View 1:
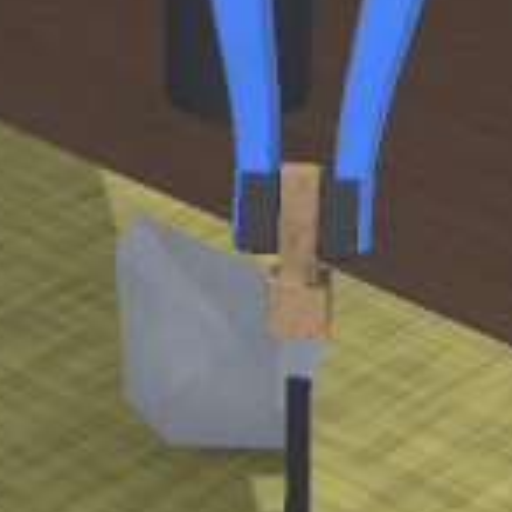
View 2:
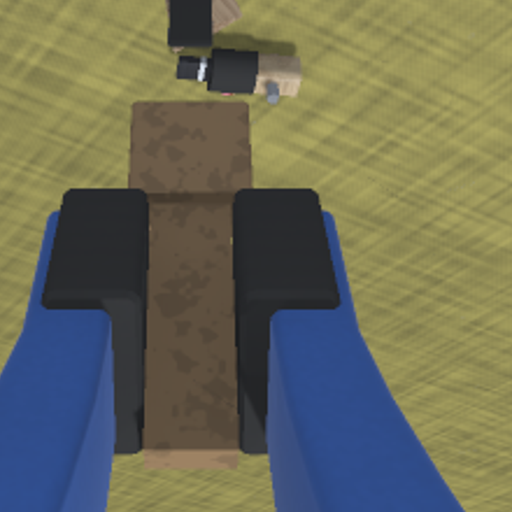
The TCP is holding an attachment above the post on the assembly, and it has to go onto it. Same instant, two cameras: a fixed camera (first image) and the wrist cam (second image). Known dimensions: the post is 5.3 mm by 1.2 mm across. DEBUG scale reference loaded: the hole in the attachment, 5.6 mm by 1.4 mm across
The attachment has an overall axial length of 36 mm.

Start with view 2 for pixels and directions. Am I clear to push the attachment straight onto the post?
Yes. It's lined up and straight, so slide it straight on.
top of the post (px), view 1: [298, 377]
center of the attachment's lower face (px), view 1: [299, 327]
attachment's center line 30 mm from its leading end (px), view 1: [300, 196]
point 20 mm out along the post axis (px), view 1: [299, 291]
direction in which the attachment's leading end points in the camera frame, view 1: [0.00, 0.97, 0.26]
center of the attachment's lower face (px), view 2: [190, 123]
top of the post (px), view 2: [190, 45]
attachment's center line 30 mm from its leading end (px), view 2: [190, 390]
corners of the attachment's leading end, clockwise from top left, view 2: [131, 99], [248, 99], [245, 146], [134, 146]
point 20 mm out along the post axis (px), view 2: [190, 188]
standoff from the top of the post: 11.6 mm
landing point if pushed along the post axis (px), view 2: [190, 45]
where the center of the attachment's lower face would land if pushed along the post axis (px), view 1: [298, 377]
